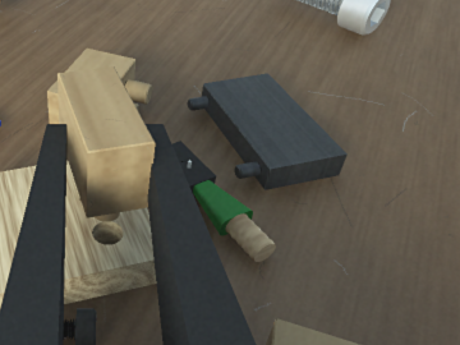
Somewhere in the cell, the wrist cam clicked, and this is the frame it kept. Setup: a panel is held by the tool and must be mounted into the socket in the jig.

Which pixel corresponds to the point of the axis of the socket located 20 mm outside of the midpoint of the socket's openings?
x=101, y=168
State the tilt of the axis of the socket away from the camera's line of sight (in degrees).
43°
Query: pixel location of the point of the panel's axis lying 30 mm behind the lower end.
x=101, y=119
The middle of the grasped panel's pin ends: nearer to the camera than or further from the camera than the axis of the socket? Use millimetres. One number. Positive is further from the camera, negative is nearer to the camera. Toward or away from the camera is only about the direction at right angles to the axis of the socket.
2.8
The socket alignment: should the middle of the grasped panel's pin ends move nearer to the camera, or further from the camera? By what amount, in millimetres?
nearer, 2.8 mm
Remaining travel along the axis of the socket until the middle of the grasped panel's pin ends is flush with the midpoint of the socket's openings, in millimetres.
6.2 mm
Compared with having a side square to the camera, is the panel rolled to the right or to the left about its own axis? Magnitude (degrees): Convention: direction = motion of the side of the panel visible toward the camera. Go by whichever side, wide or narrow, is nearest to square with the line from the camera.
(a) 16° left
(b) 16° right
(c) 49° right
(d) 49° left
b
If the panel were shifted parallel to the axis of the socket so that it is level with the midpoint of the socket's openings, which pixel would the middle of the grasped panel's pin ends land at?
x=99, y=208
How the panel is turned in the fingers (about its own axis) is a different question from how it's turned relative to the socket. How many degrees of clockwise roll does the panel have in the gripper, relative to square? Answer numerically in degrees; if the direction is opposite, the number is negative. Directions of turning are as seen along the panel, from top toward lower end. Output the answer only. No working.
-13
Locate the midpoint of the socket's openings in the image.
x=100, y=214
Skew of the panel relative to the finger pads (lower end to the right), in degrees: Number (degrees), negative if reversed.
0
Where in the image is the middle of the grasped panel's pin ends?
x=99, y=194
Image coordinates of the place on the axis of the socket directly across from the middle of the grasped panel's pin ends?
x=100, y=200
